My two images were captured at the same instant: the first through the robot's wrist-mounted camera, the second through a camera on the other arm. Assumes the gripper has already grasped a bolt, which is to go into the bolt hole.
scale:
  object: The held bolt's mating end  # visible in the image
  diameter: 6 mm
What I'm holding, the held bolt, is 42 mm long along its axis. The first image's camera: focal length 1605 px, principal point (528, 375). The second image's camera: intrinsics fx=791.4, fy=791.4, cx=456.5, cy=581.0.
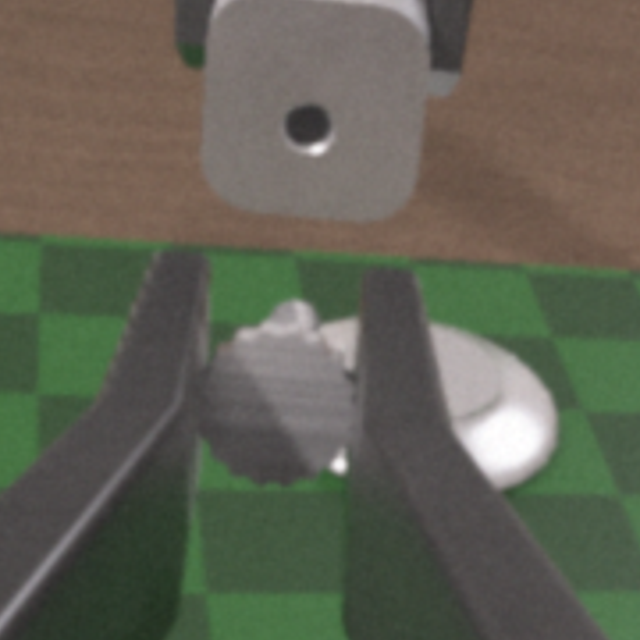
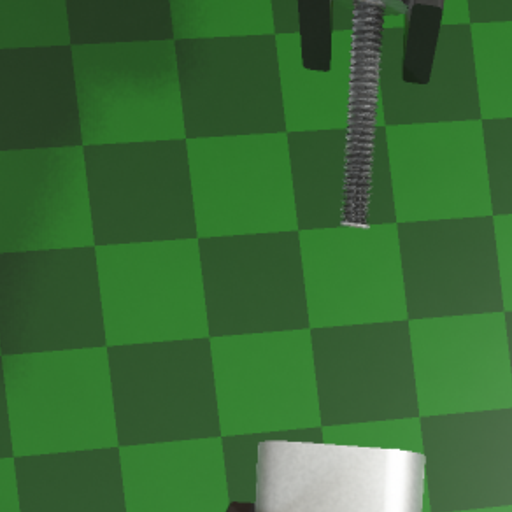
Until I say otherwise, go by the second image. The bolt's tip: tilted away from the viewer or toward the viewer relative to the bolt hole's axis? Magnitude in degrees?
Away, 19 deg

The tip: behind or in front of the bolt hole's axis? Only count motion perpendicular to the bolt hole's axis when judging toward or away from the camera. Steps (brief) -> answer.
The second image: tip at (354, 227), bolt hole at (346, 456)
The first image: tip at (294, 325), bolt hole at (307, 127)
Let g be the gap along the axis, d the offset away from the second image's camera, and s the offset to the right in the second image
s ≈ -0.7 mm
In the second image it looks 44.4 mm out along the axis: 1.0 g - 0.1 d = 44.4
In the first image it looks 22.3 mm out along the axis: 0.38 g + 0.92 d + 0.02 s = 22.3
Solving: g = 45.0 mm, d = 5.7 mm
Answer: Behind

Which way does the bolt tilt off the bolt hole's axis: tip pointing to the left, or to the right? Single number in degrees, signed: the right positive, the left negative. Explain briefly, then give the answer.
Tip at (354, 227)
30 mm back along its center line: (366, 47)
If it were straight, that would be at (363, 69)
The difference has a component of 2.4 px to the right
At about 5.41 px/mm, that's 2.4 / 5.41 = 0.4 mm
Its back end leans asin(0.4 / 30) = 1° that way, so its tip points to the left
Answer: -1
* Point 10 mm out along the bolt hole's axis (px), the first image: (304, 157)
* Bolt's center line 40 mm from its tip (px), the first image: (277, 406)
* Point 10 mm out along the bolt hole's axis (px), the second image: (349, 403)
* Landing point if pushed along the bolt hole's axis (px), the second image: (342, 458)
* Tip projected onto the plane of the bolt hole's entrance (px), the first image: (310, 165)

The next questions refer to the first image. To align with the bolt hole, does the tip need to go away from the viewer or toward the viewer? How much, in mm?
Toward, 5.5 mm

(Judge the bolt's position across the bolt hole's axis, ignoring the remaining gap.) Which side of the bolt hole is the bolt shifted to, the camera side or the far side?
The far side, 5.5 mm.
